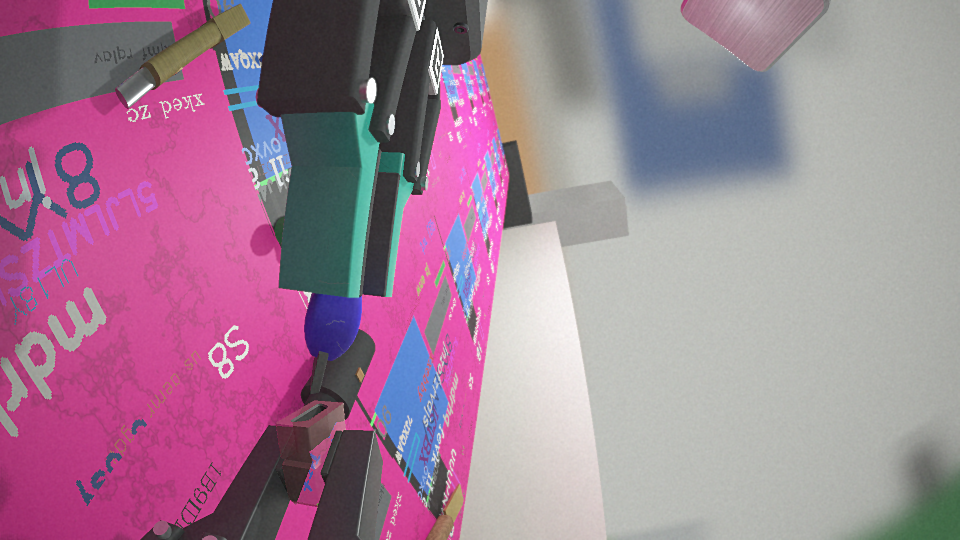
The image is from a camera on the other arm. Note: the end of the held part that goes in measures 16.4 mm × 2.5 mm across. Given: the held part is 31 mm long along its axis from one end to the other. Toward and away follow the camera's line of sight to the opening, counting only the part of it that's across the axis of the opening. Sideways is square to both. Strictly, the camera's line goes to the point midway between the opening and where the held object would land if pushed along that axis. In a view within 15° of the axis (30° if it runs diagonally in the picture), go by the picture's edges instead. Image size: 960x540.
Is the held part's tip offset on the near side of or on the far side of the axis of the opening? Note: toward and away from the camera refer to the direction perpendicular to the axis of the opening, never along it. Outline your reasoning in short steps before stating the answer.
Tip at (315, 379), opening at (311, 412)
Gap along the axis ≈ 10.1 mm
Pushed straight in, it lands at (319, 416)
Its miss has a component of 4.0 px to the near side
Scale that way ≈ 1.06 px/mm
Offset = 4.0 / 1.06 = 3.8 mm
=> Near side
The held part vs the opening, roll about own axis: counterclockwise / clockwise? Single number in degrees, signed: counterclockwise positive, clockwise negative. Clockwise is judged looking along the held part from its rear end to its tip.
24
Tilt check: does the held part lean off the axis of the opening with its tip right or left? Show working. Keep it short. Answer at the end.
Tip at (315, 379)
20 mm back along its center line: (333, 310)
If it were straight, that would be at (311, 303)
The difference has a component of 20.5 px right
At about 3.88 px/mm, that's 20.5 / 3.88 = 5.3 mm
Its rear end leans asin(5.3 / 20) = 15° that way, so its tip points left
=> Left
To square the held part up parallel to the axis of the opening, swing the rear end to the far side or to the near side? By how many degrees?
20° to the far side
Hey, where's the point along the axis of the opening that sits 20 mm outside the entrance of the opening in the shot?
(306, 340)
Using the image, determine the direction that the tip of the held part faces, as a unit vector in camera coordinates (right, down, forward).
[-0.35, 0.93, 0.11]
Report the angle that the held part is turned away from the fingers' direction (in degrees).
18
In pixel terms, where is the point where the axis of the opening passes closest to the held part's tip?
(308, 376)
